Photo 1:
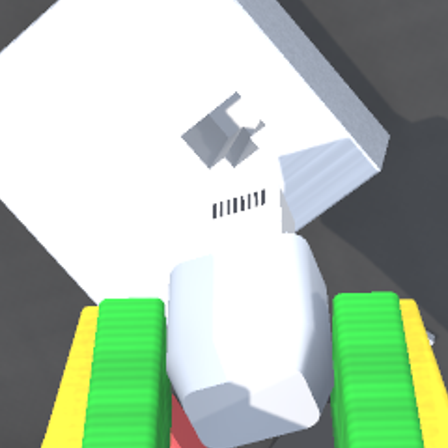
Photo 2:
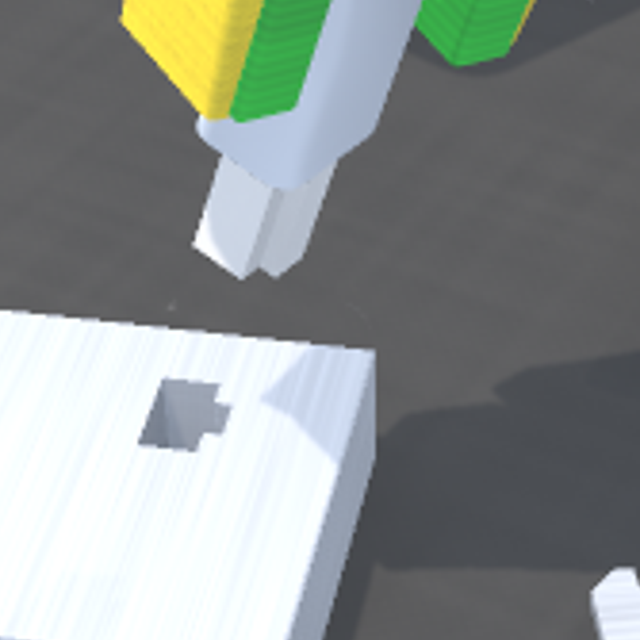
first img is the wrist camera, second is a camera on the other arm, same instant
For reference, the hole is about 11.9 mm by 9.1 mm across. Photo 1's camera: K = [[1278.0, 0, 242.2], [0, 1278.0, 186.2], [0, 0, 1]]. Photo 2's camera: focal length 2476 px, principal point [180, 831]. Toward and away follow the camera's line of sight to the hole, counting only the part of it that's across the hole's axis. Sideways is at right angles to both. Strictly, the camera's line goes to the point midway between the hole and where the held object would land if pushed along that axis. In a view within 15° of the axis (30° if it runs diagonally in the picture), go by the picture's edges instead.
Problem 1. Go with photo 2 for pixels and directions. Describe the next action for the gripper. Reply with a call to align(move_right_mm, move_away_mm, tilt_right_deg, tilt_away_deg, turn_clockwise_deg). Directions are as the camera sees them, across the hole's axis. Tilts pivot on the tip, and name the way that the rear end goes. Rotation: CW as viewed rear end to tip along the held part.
align(-8.8, -1.2, -17, 5, -23)
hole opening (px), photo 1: [222, 130]
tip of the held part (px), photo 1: [246, 213]
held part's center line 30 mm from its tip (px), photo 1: [250, 362]
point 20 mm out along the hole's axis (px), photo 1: [193, 177]
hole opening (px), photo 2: [179, 414]
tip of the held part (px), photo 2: [248, 241]
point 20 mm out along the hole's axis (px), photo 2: [168, 271]
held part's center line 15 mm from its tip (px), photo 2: [285, 130]
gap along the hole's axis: 22.3 mm
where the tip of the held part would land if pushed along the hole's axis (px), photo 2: [255, 402]
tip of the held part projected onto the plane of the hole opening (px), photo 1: [274, 157]

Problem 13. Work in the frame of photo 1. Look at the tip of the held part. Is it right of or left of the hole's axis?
right

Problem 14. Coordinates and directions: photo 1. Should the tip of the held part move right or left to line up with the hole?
left

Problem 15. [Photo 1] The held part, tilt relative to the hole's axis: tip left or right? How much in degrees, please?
left, 16 deg

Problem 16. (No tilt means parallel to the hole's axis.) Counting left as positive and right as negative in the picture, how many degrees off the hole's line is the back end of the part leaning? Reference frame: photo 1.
-16°
